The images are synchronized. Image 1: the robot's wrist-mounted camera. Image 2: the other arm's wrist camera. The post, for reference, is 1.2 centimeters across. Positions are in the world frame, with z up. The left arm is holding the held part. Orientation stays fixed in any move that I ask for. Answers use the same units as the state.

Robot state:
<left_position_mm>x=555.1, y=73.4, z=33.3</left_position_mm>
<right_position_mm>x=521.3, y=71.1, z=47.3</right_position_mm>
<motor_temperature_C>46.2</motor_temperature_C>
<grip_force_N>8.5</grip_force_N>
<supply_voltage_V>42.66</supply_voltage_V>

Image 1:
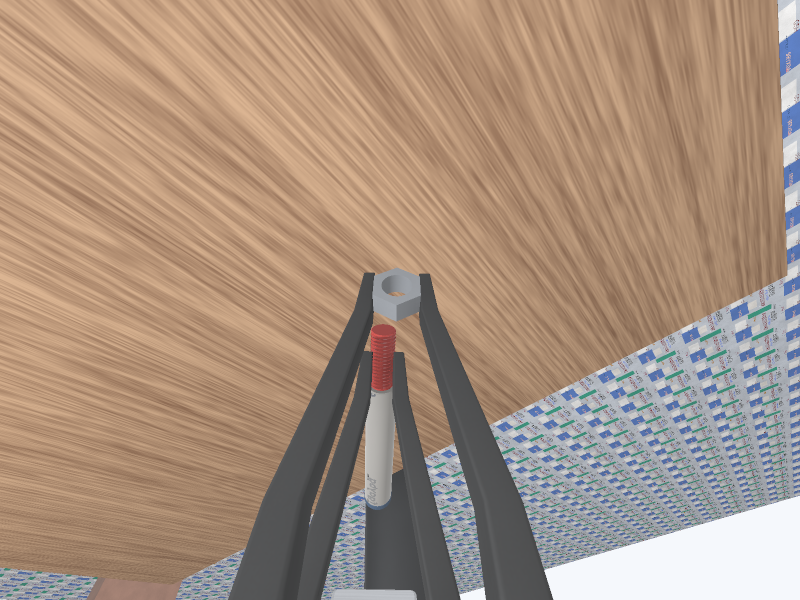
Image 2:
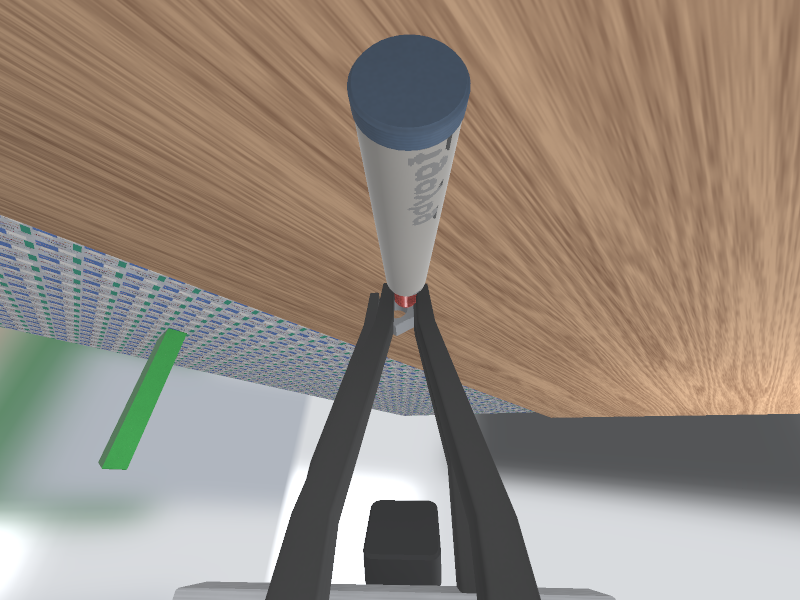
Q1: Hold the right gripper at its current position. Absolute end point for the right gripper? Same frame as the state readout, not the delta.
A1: x=521.3, y=71.1, z=47.3
